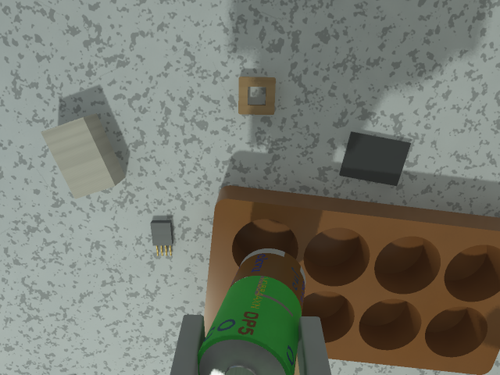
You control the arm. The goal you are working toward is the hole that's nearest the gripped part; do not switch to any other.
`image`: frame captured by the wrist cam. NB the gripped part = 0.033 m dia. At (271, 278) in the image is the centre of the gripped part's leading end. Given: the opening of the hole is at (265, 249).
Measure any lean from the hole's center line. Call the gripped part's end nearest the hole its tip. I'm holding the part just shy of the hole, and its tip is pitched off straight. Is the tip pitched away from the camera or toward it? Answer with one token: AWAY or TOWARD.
AWAY
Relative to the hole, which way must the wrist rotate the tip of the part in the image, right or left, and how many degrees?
Left, 12 degrees
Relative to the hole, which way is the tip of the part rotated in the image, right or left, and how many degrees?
Right, 12 degrees
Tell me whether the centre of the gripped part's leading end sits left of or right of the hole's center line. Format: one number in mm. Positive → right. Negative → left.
2.2
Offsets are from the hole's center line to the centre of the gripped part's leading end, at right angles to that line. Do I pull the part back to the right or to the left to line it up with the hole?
left
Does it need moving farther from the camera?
No.
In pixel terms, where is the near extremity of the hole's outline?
(262, 219)
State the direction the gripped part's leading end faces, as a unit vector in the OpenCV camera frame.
[0.21, -0.29, 0.93]
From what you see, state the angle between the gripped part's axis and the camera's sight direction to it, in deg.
33
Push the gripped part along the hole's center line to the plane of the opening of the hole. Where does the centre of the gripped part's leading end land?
(270, 263)
